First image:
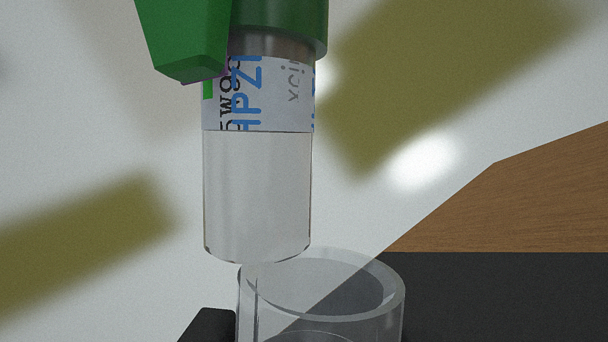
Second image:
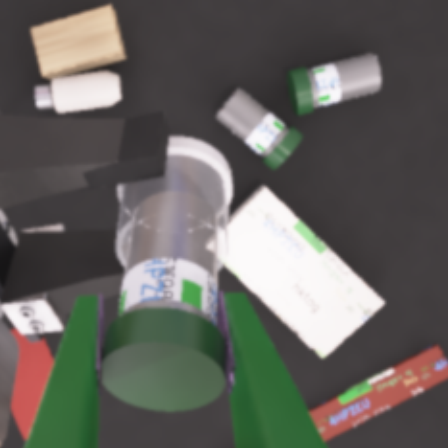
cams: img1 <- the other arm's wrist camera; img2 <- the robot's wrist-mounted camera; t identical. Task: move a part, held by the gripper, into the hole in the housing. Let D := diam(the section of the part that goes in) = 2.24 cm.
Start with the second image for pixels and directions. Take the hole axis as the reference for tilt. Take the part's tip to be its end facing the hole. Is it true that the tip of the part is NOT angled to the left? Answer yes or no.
yes

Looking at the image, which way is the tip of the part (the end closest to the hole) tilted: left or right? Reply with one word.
right

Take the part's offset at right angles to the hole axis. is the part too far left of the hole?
no

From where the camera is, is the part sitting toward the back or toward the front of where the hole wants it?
front

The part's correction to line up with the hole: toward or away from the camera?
Away
